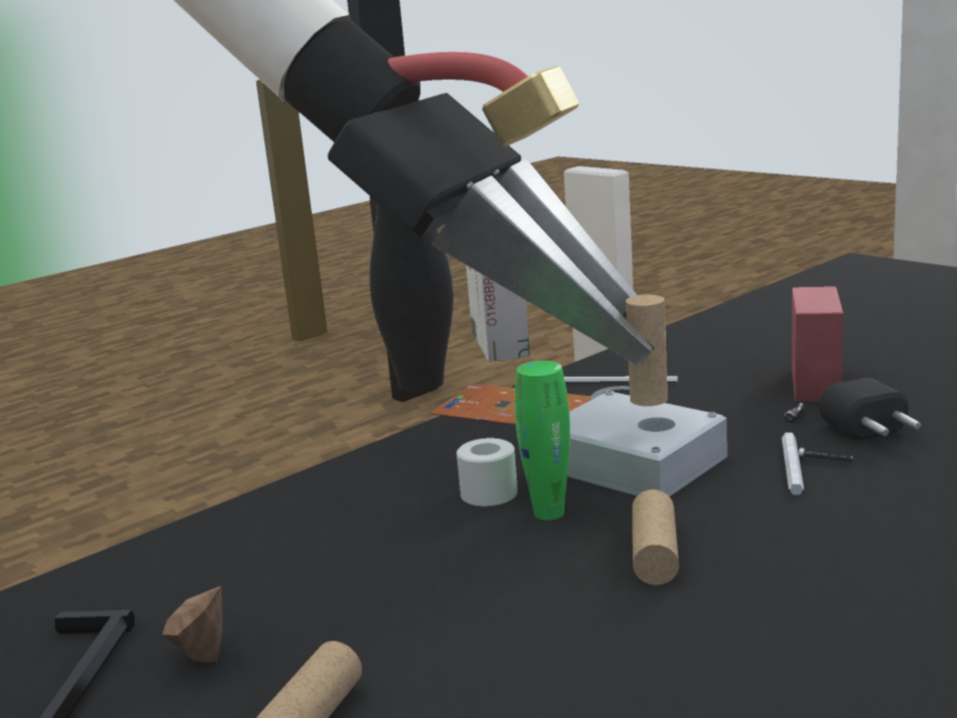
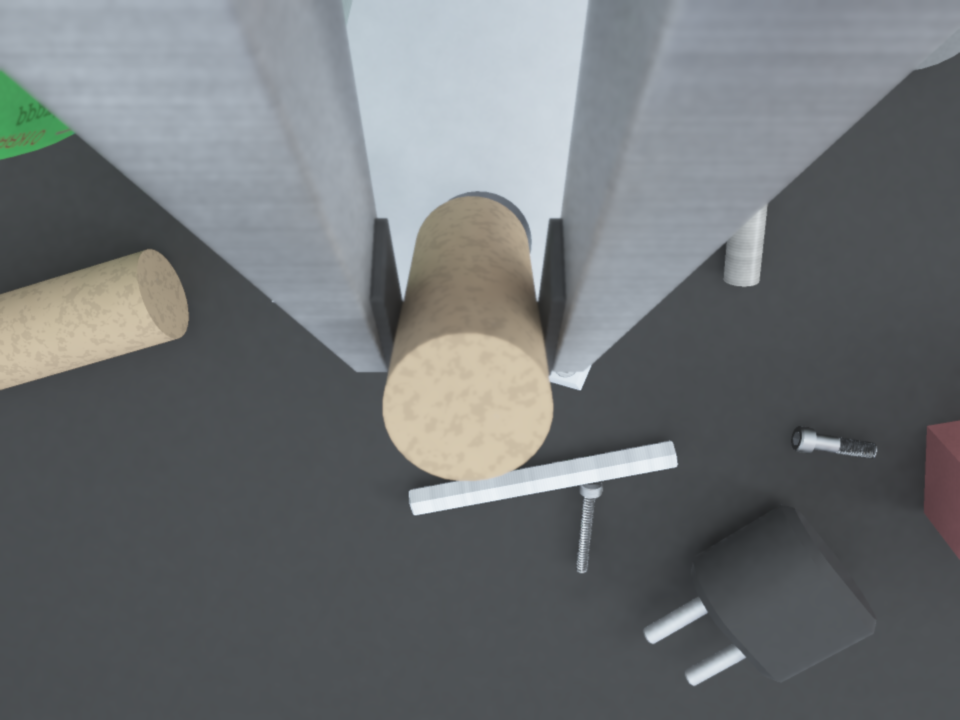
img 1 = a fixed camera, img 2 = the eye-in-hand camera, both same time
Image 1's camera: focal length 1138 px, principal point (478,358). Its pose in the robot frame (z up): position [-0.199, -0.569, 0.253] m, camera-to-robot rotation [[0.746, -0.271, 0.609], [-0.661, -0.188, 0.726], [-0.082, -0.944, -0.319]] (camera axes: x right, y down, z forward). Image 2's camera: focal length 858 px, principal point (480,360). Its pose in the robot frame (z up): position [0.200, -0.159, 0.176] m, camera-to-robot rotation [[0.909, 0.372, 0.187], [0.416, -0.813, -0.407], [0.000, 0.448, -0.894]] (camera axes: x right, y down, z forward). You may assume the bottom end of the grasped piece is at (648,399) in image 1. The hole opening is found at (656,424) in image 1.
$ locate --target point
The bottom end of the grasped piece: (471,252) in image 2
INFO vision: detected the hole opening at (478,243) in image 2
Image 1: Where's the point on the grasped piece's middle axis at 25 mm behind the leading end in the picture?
(647,353)
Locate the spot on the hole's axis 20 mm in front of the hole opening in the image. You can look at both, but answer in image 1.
(655,388)
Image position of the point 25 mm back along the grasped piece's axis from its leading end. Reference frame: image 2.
(470,310)
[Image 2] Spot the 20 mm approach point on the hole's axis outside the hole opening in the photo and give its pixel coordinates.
(478,283)
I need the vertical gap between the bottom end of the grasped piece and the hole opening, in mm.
14
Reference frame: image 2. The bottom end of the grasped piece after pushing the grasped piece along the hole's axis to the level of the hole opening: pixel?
(472,226)
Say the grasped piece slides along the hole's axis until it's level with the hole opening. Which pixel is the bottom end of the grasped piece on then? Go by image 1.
(649,424)
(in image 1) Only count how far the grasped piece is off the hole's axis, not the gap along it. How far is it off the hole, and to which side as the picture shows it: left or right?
3 mm to the left
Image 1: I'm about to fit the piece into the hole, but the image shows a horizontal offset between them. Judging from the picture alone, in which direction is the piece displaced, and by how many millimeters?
Left, 3 mm.
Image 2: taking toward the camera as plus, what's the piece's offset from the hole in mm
+3 mm
